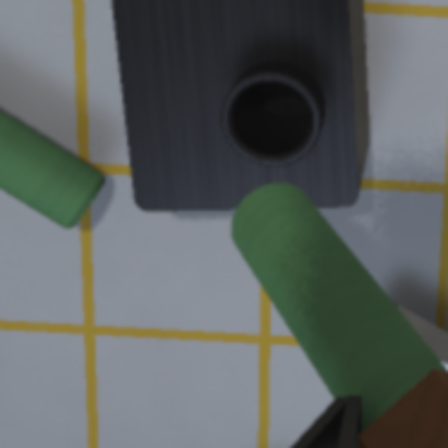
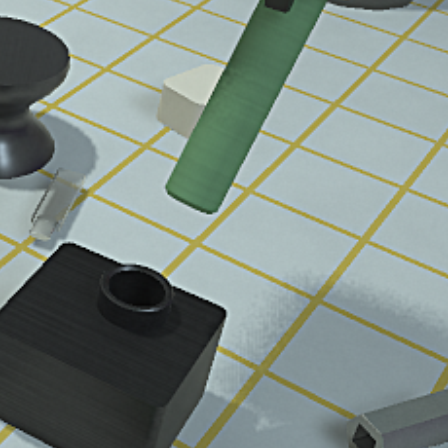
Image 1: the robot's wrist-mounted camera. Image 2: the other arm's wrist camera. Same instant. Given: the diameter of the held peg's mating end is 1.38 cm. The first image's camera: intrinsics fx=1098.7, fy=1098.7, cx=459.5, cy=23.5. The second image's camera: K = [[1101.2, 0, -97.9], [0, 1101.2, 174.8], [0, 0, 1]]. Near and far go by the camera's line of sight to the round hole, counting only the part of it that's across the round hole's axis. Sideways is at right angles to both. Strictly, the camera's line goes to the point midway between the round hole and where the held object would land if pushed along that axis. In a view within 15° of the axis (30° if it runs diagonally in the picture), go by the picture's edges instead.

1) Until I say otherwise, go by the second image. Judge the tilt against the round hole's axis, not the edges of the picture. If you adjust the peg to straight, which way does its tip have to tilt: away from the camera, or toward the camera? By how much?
Away from the camera, 26.5 degrees
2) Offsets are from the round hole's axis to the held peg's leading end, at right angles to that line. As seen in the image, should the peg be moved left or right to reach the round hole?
Left
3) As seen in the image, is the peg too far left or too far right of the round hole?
Too far right
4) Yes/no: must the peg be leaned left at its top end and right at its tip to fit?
yes
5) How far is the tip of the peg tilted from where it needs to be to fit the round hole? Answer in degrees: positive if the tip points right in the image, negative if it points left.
-13.1°
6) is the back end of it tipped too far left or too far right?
right
